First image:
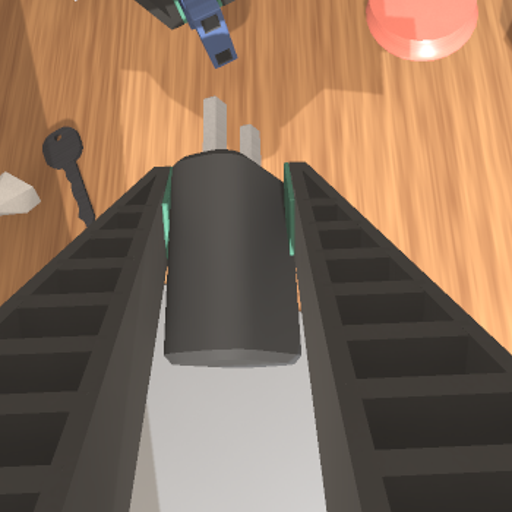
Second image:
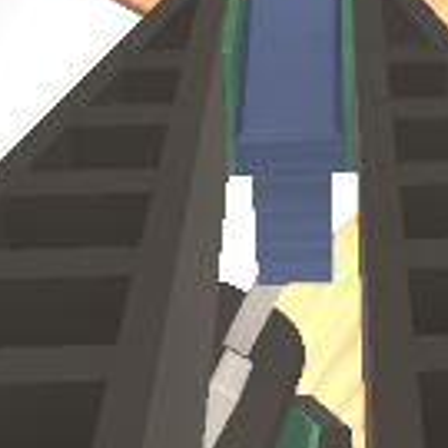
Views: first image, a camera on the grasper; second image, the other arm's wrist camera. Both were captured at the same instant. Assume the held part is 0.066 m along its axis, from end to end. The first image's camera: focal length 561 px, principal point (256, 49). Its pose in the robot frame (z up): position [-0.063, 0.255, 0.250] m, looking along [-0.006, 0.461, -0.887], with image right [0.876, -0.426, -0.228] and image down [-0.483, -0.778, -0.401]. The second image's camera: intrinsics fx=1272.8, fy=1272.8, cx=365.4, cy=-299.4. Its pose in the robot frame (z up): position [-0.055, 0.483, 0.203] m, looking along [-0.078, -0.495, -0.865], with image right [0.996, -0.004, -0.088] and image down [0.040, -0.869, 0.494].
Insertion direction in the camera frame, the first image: [-0.42, -0.77, 0.48]
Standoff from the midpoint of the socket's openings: 26.1 mm
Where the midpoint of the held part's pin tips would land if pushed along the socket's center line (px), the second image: (252, 177)
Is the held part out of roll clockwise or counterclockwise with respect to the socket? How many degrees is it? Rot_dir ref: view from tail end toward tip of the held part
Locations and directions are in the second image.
Counterclockwise, 17.8°
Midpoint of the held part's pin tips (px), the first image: (233, 114)
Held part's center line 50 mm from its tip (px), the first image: (236, 292)
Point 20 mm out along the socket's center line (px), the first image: (242, 90)
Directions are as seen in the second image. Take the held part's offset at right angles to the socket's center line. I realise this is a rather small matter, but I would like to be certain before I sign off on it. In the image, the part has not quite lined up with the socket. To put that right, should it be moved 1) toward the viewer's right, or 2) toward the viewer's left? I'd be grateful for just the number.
1
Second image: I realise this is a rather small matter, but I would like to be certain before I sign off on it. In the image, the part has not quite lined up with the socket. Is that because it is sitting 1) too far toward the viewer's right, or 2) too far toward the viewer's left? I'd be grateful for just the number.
2
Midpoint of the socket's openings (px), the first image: (217, 41)
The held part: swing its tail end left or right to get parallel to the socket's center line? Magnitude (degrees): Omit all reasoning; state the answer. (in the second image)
Right, 22.7°
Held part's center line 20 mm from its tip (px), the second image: (212, 400)
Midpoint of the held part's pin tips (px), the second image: (260, 309)
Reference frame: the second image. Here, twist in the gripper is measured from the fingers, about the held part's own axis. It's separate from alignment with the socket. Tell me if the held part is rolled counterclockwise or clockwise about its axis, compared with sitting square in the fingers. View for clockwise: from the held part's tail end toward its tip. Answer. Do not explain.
Counterclockwise
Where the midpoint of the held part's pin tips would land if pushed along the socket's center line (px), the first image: (201, 48)
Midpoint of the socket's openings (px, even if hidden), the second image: (297, 174)
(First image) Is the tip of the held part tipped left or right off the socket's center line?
Right
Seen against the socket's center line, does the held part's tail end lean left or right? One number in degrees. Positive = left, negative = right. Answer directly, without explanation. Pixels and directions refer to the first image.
22.4
